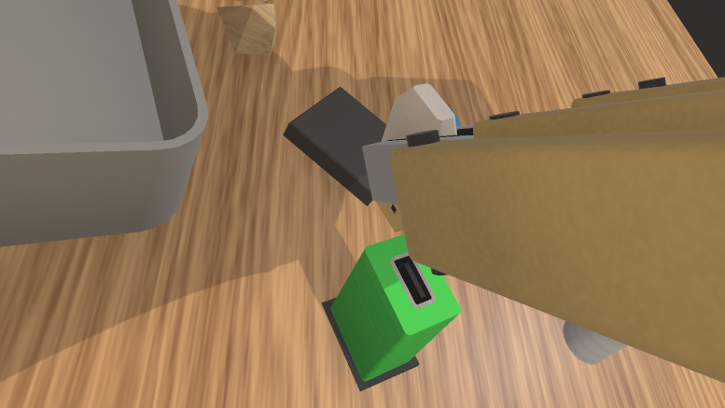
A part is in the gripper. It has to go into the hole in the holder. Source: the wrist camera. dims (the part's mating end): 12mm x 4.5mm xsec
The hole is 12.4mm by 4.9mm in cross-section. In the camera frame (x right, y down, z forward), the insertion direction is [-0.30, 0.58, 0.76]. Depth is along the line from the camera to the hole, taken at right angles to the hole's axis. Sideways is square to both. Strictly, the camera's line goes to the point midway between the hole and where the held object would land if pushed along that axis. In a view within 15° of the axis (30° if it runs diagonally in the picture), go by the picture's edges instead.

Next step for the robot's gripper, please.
Tilt the part's rear end 7 deg right and 4 deg towards the camera, pivoting on its tip. Move the part 0.014 m right and 0.009 m towards the camera. Then guide it straight in.

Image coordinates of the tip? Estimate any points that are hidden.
(390, 212)

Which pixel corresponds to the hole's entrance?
(412, 279)

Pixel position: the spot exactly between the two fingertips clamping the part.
(408, 163)

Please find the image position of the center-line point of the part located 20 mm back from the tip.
(411, 159)

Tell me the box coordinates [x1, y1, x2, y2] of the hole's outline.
[393, 255, 432, 305]

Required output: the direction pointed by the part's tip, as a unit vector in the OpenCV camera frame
[-0.24, 0.67, 0.70]

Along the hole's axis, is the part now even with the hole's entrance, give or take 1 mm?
no

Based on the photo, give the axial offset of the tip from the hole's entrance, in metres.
0.005

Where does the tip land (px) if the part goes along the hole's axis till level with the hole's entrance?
(385, 221)

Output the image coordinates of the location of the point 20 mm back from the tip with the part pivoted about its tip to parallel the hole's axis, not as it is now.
(417, 168)
